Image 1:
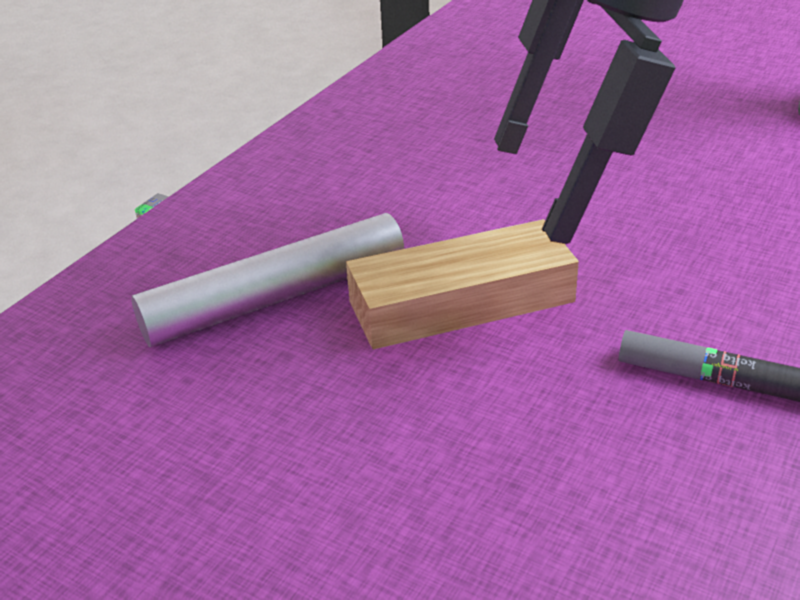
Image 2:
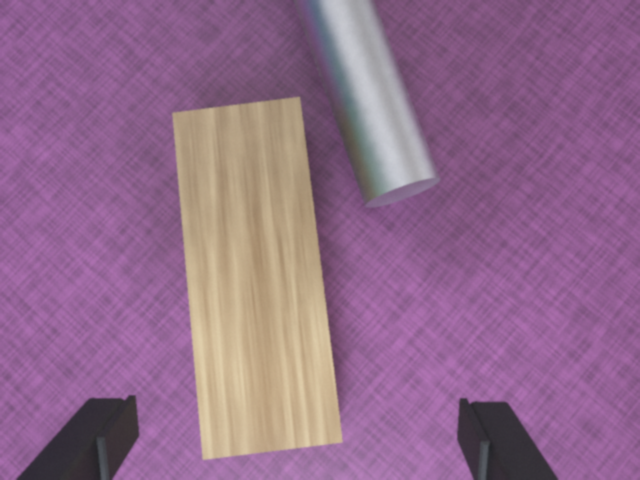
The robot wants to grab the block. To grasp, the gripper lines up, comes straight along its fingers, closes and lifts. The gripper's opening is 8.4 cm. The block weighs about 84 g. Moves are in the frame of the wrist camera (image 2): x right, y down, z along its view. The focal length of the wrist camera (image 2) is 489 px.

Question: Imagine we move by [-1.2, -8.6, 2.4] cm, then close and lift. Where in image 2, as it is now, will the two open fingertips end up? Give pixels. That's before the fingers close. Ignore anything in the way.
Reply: [129, 112] and [398, 112]

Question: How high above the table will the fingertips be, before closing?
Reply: 4.3 cm

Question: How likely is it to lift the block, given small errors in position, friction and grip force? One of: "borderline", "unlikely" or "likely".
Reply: unlikely

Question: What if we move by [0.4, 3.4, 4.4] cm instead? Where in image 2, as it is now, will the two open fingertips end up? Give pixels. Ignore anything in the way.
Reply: [195, 467] and [433, 469]

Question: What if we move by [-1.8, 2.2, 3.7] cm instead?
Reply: [125, 441] and [372, 444]

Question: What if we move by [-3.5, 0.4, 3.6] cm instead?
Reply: [73, 390] and [322, 392]
